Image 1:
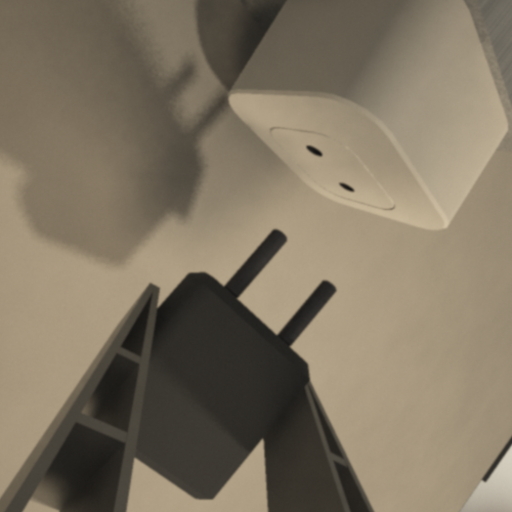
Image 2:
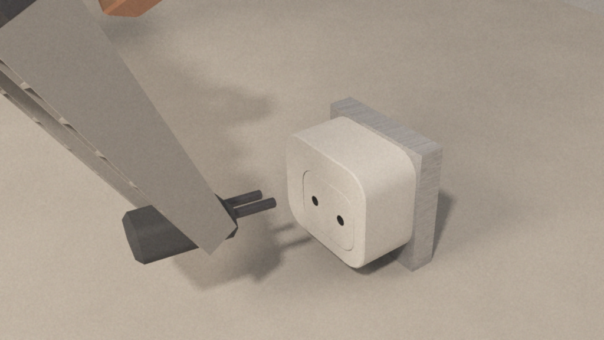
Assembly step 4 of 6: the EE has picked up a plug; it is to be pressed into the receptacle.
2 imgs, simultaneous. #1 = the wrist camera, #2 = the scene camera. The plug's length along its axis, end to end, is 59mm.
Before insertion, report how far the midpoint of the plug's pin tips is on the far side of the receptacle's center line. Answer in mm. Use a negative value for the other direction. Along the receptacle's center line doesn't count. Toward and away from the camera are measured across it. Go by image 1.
-14.8
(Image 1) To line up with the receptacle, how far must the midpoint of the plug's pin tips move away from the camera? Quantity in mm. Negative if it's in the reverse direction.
14.8
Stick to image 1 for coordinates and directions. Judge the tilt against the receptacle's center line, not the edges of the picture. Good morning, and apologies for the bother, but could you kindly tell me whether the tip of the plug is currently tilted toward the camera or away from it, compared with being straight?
Away
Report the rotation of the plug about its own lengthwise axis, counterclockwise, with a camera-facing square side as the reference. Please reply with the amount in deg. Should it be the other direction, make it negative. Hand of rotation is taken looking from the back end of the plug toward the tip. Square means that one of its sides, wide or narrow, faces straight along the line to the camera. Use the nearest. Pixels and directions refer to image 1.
-27
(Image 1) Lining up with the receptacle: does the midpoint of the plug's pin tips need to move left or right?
Left
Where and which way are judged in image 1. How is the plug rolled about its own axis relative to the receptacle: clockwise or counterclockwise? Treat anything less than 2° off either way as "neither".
Counterclockwise
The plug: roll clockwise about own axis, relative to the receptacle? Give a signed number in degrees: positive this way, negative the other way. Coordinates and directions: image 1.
-22
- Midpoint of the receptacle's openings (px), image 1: [331, 170]
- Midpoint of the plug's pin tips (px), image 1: [306, 259]
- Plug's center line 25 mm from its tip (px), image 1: [240, 337]
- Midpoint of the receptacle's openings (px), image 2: [327, 210]
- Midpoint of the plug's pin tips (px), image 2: [267, 197]
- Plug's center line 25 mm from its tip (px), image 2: [211, 214]
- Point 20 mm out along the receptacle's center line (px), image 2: [291, 227]
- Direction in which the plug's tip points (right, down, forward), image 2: [0.91, -0.26, 0.32]
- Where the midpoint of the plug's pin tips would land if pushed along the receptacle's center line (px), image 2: [318, 176]
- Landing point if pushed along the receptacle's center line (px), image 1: [365, 166]
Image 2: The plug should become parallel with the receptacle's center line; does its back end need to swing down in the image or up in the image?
Down
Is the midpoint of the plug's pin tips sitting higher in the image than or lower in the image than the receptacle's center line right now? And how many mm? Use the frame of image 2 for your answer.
15.5 mm higher
